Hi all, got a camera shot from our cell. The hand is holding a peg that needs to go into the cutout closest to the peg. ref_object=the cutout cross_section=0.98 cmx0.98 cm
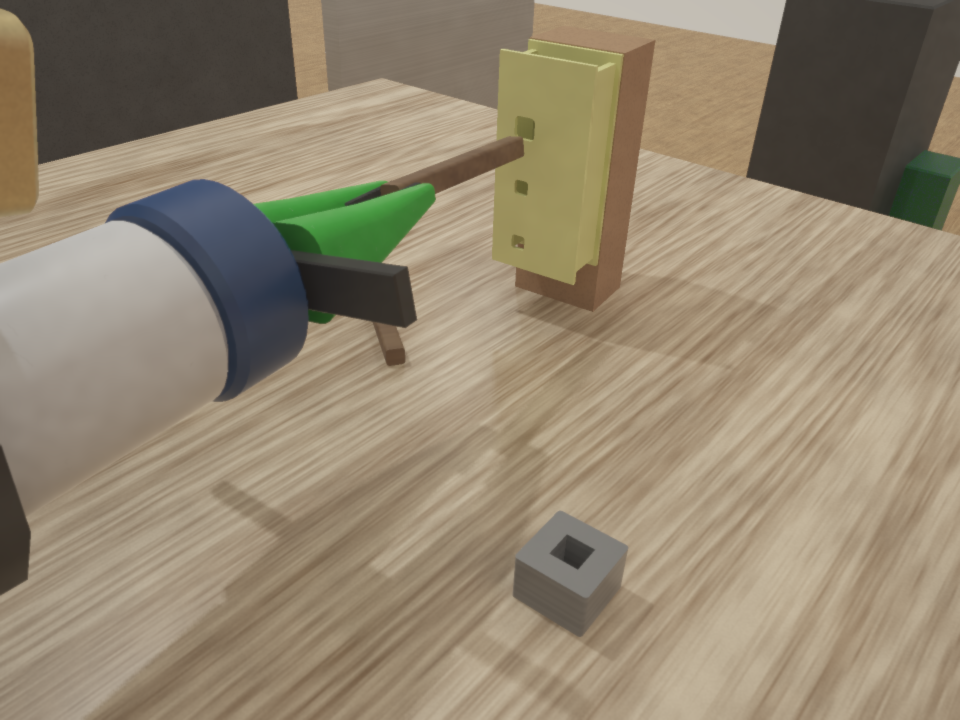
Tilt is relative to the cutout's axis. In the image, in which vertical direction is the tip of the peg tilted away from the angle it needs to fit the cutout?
Down
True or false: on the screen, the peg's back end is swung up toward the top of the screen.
True
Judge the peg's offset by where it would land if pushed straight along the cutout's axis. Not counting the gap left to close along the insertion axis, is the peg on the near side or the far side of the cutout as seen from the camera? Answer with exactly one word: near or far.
far
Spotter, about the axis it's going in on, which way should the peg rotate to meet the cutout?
Clockwise
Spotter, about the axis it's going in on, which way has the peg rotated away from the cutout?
Counterclockwise
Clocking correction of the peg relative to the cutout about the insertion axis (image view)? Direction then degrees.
CW 10 deg
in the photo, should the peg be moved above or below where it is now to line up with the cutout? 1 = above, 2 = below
1
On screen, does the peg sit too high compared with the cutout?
No
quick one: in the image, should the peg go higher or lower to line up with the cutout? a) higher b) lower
a
